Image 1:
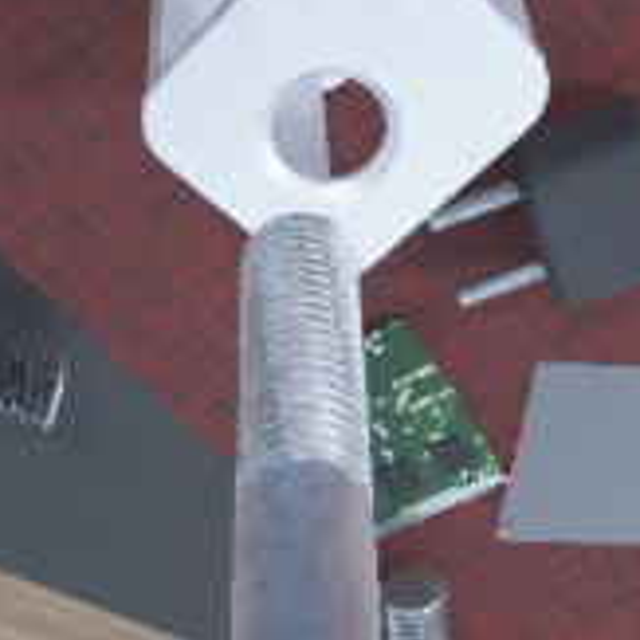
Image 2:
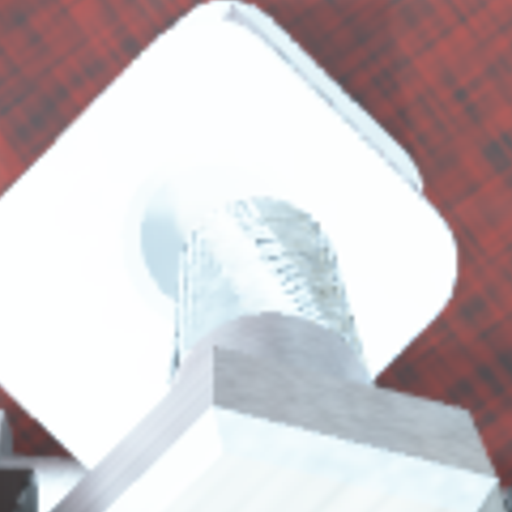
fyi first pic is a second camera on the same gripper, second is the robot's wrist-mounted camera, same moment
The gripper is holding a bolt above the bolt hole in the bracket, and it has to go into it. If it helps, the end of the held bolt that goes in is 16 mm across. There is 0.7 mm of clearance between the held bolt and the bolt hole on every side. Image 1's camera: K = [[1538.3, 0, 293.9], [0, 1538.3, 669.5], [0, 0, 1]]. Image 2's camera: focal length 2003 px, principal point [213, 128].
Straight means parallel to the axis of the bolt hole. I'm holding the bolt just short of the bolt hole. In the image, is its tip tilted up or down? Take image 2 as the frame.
Up
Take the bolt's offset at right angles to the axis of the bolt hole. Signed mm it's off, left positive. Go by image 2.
-5.6 mm
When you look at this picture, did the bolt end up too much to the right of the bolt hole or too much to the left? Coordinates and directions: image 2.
right
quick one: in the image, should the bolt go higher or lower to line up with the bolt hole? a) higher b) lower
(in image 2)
b
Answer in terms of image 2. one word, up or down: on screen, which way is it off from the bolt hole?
up
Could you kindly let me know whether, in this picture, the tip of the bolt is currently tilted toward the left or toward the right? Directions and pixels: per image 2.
The tip is tilted toward the left.
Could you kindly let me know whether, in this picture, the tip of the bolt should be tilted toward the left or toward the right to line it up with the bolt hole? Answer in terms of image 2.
The tip should be tilted toward the right.
